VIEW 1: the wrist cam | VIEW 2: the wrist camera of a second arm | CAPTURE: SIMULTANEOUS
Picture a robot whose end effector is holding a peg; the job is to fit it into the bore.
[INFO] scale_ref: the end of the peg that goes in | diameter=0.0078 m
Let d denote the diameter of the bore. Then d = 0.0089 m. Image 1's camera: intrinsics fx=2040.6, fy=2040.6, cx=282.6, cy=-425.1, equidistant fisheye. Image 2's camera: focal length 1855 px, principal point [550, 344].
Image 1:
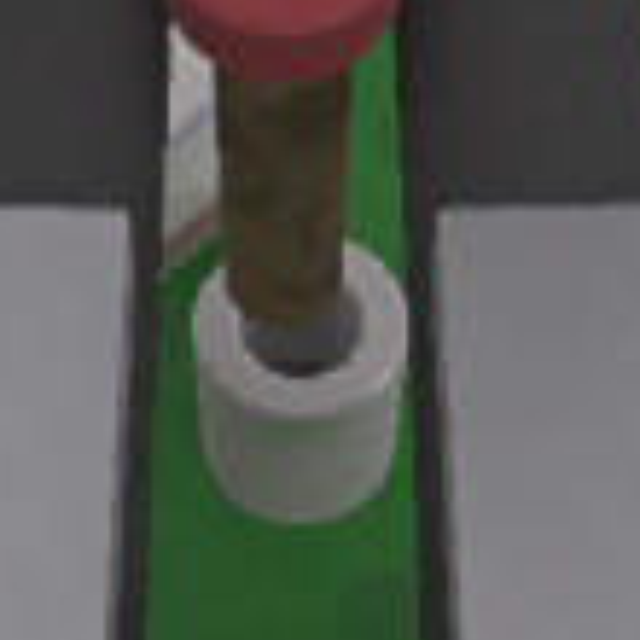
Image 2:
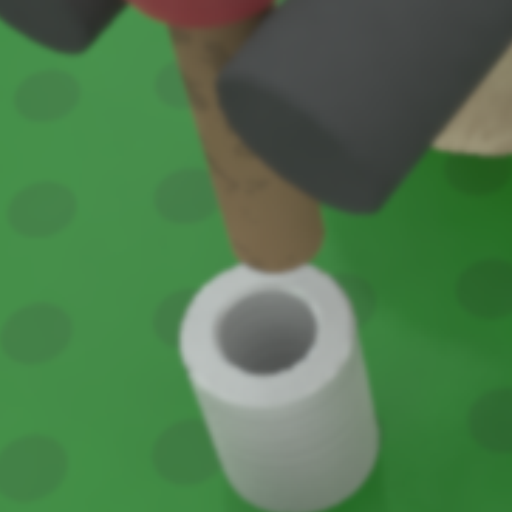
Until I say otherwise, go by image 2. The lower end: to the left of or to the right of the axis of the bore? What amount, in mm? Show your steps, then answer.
Lower end at [279, 242], bore at [267, 329]
Gap along the axis ≈ 11.2 mm
Pushed straight in, it lands at [297, 313]
Its miss has a component of 33.3 px to the right
Scale that way ≈ 11.43 px/mm
Offset = 33.3 / 11.43 = 2.9 mm
=> right, 2.9 mm
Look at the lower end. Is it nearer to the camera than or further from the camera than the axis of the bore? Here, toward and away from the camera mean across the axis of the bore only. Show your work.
Image 2: lower end at [279, 242], bore at [267, 329]
Image 1: lower end at [282, 283], bore at [300, 321]
Let g be the gap along the axis, d the offset away from image 2's camera, and s the offset to the right in image 2
s ≈ 2.9 mm
In image 2 it looks 6.7 mm out along the axis: 0.54 g + 0.84 d - 0.01 s = 6.7
In image 1 it looks 2.5 mm out along the axis: 0.45 g - 0.55 d - 0.7 s = 2.5
Solving: g = 11.1 mm, d = 0.9 mm
=> further
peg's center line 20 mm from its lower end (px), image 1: [282, 125]
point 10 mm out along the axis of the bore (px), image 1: [301, 255]
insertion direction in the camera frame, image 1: [0.00, 0.74, 0.68]
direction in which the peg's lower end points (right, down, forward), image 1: [0.00, 0.74, 0.68]
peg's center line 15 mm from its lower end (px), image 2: [251, 131]
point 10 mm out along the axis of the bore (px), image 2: [249, 266]
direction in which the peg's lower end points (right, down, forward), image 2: [0.02, 0.52, 0.86]
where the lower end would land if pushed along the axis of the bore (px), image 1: [282, 354]
